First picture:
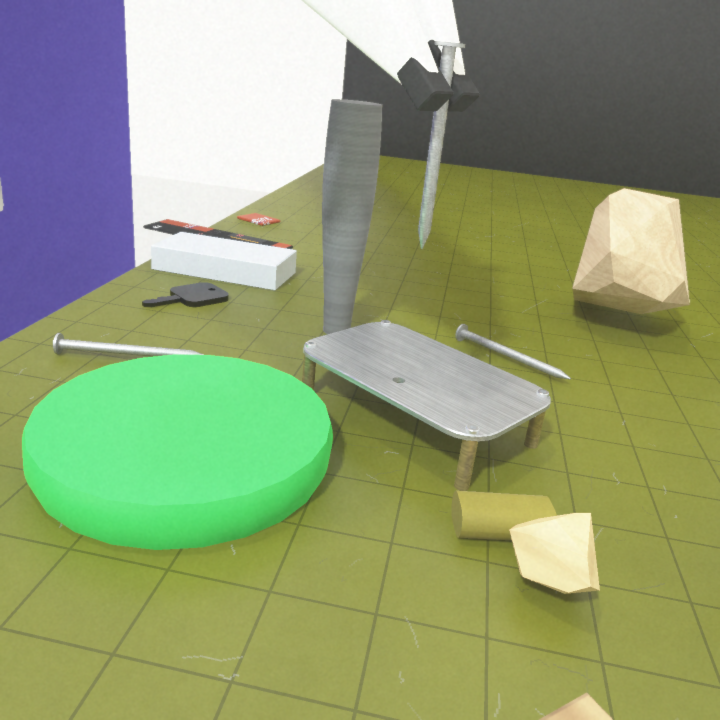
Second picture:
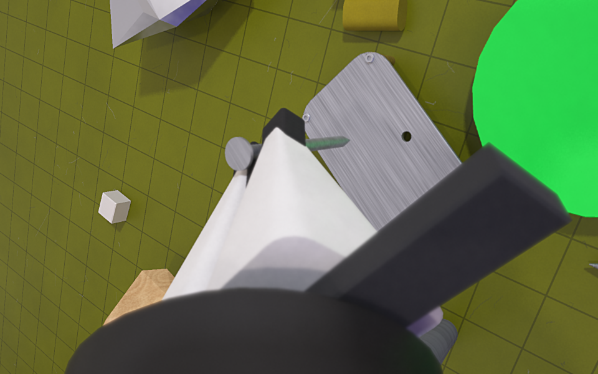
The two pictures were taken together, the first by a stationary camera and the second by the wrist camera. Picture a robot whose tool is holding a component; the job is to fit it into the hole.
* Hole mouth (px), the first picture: [398, 380]
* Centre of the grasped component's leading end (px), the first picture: [421, 248]
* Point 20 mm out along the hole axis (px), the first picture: [405, 328]
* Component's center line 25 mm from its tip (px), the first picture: [432, 170]
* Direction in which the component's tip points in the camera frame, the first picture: [-0.10, 0.91, 0.40]
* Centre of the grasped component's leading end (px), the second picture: [349, 140]
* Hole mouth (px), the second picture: [406, 136]
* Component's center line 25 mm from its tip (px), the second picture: [312, 144]
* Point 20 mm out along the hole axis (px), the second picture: [387, 139]
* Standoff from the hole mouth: 49.0 mm
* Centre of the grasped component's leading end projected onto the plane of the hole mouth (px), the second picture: [403, 133]
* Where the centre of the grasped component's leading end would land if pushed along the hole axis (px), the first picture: [403, 381]
